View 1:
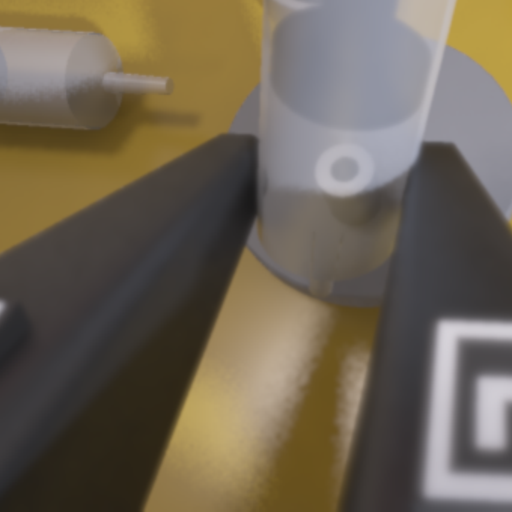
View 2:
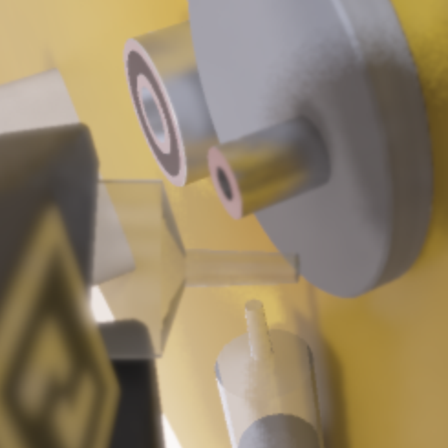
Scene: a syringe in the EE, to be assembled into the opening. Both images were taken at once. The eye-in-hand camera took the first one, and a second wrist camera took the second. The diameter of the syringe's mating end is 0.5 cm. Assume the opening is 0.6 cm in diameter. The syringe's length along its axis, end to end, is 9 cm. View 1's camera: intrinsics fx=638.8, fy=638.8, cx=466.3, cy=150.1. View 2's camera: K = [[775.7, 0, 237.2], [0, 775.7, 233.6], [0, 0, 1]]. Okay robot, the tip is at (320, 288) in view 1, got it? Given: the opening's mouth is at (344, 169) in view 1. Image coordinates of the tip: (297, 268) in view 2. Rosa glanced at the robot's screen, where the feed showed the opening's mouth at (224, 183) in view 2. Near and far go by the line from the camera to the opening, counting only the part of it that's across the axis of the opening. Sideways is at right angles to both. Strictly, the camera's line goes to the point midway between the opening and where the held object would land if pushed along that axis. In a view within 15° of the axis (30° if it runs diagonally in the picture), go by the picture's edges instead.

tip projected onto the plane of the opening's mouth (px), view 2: (303, 265)
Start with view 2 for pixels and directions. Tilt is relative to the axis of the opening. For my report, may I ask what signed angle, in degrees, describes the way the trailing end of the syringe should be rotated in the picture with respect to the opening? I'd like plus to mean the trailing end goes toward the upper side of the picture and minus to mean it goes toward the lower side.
-22°
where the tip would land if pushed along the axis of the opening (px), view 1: (321, 290)
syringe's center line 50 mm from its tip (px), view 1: (351, 68)
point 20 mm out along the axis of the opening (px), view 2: (105, 228)
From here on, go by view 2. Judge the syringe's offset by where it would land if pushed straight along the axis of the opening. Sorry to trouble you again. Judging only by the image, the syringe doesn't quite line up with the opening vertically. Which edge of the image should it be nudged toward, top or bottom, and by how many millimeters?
Top, 15.2 mm
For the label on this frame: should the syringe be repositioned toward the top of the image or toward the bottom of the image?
Top
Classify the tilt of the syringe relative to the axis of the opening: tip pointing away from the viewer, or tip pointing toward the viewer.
toward
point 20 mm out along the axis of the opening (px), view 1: (326, 118)
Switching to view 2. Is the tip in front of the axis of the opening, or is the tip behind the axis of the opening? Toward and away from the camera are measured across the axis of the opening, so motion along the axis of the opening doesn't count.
in front
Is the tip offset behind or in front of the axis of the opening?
in front
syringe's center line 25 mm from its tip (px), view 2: (107, 268)
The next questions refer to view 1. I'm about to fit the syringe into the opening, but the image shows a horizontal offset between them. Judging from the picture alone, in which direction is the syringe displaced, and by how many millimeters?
Left, 13.7 mm.
